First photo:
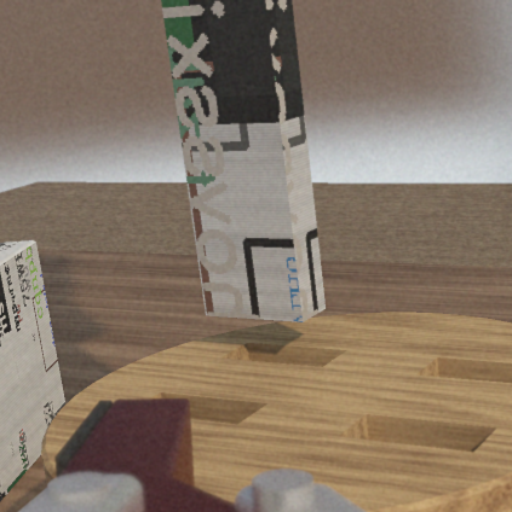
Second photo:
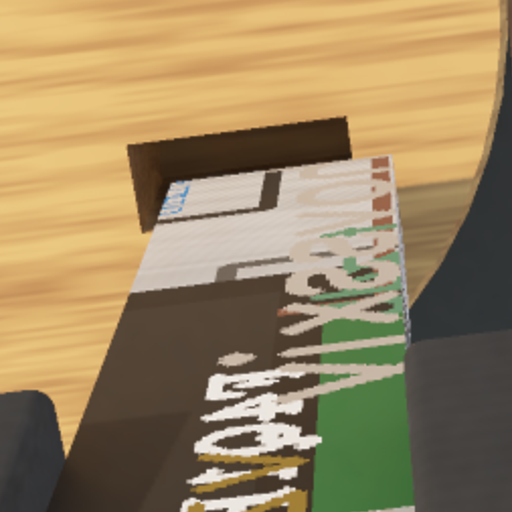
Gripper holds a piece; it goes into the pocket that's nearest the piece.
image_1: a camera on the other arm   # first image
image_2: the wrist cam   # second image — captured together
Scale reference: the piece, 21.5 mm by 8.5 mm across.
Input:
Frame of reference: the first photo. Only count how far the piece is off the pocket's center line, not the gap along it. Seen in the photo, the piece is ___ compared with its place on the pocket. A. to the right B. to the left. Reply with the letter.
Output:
B
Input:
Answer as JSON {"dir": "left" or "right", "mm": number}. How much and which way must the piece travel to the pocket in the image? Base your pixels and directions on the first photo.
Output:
{"dir": "right", "mm": 2.4}
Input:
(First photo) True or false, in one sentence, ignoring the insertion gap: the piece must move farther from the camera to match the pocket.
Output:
False, it must not move farther from the camera.
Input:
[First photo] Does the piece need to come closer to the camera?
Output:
Yes.
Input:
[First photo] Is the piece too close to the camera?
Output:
No.
